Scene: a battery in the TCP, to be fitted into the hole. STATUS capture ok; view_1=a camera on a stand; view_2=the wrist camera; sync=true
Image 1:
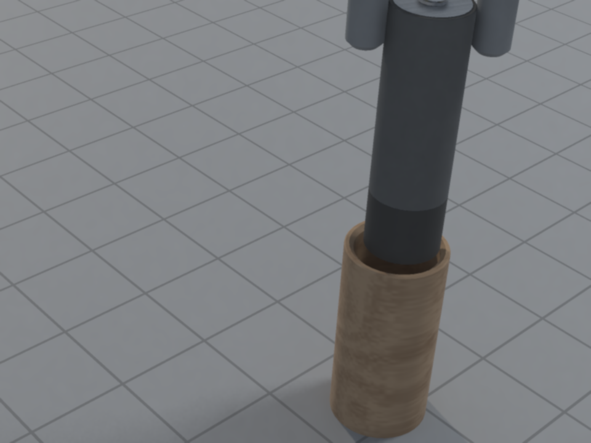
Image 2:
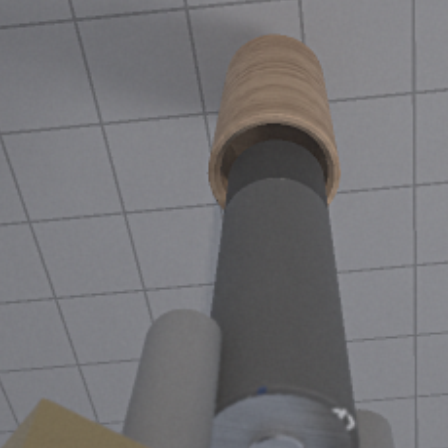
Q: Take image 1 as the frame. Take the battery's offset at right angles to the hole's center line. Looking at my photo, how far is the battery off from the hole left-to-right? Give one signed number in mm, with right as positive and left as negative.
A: +1 mm
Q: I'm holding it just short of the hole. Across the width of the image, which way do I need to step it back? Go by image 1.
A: To the left.
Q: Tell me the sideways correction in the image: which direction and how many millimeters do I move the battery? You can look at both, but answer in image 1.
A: Left, 1 mm
